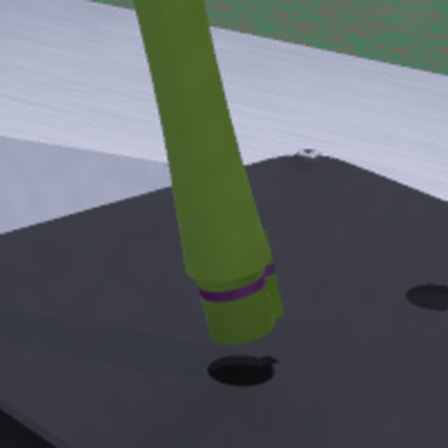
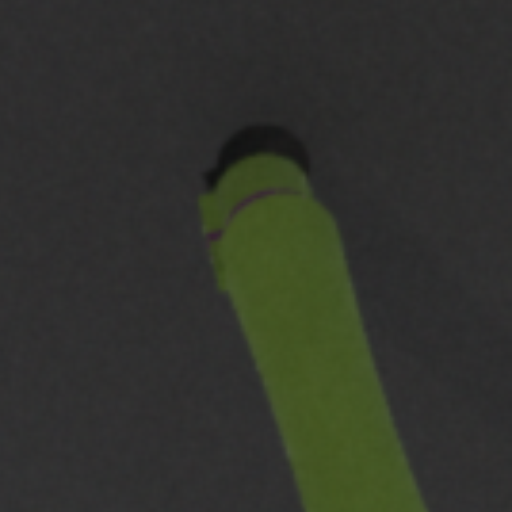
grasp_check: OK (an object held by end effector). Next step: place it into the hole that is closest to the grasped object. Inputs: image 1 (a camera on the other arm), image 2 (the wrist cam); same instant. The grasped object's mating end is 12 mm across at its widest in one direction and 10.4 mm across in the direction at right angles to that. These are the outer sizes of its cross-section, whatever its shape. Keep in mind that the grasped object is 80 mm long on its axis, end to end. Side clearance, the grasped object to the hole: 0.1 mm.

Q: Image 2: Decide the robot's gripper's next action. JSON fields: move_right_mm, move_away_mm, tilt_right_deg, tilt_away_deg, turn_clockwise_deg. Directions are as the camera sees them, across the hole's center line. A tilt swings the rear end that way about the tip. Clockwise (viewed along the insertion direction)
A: {"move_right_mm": 0.0, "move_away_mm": 0.1, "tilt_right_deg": -12, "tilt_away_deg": -6, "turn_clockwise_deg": -11}
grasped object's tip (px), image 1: (242, 330)
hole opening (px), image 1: (241, 370)
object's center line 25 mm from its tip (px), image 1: (208, 178)
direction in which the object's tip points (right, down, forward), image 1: [0.22, 0.86, 0.46]
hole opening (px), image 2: (263, 167)
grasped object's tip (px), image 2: (260, 193)
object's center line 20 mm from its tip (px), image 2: (295, 301)
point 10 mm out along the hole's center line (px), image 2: (260, 205)
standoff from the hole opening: 7 mm
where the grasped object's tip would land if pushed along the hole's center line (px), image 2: (262, 166)
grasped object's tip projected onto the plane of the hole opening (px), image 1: (241, 370)
